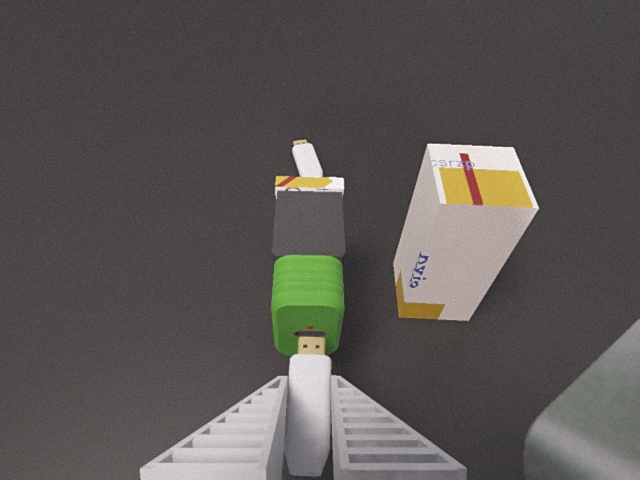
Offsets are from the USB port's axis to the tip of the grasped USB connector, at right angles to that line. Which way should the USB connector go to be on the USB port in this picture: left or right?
left
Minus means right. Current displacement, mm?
-1 mm
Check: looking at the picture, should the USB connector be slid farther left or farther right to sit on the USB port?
Farther left
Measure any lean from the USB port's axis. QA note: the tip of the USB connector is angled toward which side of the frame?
Right
